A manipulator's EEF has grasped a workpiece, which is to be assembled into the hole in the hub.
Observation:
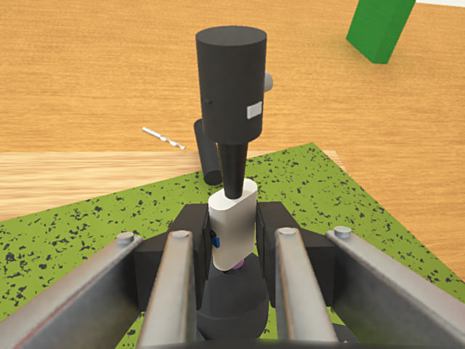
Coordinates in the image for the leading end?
(234, 261)

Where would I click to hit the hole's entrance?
(230, 266)

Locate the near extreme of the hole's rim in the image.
(230, 274)

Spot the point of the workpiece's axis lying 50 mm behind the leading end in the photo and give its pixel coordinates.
(233, 171)

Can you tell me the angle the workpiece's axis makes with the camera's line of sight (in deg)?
36 degrees

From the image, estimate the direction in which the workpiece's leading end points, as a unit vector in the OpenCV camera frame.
[0.01, 0.78, 0.62]

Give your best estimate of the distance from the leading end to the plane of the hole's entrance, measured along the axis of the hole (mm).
3.3 mm

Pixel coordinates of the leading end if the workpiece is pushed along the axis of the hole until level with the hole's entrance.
(234, 266)

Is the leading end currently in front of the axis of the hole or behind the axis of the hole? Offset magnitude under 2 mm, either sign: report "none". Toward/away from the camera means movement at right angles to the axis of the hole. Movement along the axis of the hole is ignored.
none

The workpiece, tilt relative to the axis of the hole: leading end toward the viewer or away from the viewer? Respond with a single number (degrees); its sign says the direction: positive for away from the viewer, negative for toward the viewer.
+6
